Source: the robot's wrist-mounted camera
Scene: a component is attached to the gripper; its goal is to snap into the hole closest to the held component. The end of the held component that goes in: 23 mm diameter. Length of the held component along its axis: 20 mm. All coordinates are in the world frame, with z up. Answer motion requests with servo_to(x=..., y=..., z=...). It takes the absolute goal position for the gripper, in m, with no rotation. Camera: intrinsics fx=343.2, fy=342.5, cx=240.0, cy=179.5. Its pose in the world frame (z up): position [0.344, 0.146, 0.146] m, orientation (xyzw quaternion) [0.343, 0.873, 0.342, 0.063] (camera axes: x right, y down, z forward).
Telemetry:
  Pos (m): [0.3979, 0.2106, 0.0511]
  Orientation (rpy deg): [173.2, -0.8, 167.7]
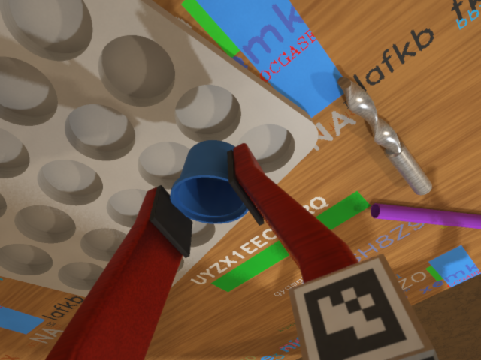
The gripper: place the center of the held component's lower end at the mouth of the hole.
servo_to(x=0.3956, y=0.2059, z=0.0235)
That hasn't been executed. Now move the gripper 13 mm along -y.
servo_to(x=0.3979, y=0.1976, z=0.0511)
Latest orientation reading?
[173.2, -0.8, 167.7]
